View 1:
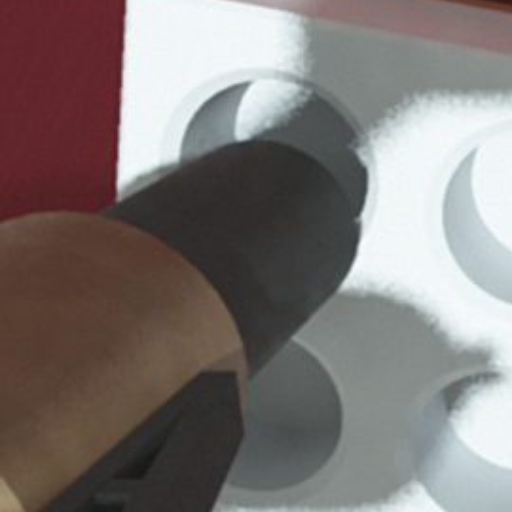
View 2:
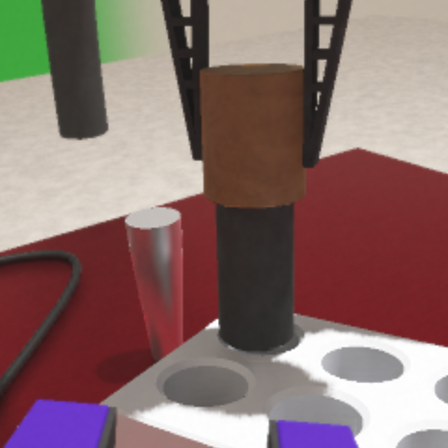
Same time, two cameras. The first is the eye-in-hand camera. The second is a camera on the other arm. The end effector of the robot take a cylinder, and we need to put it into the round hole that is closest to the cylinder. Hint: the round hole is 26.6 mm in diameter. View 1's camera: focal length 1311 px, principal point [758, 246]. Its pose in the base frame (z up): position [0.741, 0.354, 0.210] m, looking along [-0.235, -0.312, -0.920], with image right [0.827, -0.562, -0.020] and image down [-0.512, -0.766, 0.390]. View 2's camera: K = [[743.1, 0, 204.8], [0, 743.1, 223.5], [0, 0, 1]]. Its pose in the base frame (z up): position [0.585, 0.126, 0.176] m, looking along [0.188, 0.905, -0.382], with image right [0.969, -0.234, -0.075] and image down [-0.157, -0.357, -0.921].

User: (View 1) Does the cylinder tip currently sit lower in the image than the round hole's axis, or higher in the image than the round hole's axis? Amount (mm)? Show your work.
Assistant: Tip at [270, 225], round hole at [268, 176]
Gap along the axis ≈ 1.9 mm
Pushed straight in, it lands at [275, 221]
Its miss has a component of 45.2 px down in the image
Scale that way ≈ 6.95 px/mm
Offset = 45.2 / 6.95 = 6.5 mm
Answer: 6.5 mm lower
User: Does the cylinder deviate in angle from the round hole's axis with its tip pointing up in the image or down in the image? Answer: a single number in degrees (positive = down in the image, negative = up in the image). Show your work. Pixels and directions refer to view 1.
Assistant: Tip at [270, 225]
50 mm back along its center line: [92, 362]
If it were straight, that would be at [97, 360]
The difference has a component of 1.7 px down in the image
At about 9.16 px/mm, that's 1.7 / 9.16 = 0.2 mm
Its tail end leans asin(0.2 / 50) = 0° that way
Answer: 0
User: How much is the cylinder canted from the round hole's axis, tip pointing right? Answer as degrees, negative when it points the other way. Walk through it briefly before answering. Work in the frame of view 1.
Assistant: Tip at [270, 225]
50 mm back along its center line: [92, 362]
If it were straight, that would be at [97, 360]
The difference has a component of 5.2 px left
At about 9.73 px/mm, that's 5.2 / 9.73 = 0.5 mm
Its tail end leans asin(0.5 / 50) = 1° that way, so its tip points right
Answer: +1
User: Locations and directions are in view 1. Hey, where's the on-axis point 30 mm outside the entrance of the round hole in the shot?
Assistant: [177, 238]
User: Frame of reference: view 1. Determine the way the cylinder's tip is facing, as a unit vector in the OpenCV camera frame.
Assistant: [0.01, -0.30, 0.95]
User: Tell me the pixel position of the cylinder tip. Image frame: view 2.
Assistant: [256, 337]
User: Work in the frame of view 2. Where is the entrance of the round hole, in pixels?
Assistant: [261, 334]
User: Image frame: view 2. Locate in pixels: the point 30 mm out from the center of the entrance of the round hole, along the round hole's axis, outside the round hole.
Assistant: [261, 254]
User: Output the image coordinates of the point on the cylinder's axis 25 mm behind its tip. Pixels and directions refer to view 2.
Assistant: [255, 269]
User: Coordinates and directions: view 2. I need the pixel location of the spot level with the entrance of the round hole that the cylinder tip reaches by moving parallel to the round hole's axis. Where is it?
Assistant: [256, 342]
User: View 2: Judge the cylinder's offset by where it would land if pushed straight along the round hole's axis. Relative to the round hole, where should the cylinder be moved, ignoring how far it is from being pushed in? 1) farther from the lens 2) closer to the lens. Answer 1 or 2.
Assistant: 1
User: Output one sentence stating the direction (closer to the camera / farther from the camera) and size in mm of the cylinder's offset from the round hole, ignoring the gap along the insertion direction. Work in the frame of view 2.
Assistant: The cylinder is 6.3 mm closer to the camera.
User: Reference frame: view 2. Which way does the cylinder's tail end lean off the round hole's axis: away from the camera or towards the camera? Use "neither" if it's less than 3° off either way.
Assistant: neither
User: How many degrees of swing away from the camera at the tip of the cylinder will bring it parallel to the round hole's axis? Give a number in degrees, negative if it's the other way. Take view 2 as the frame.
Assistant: 0
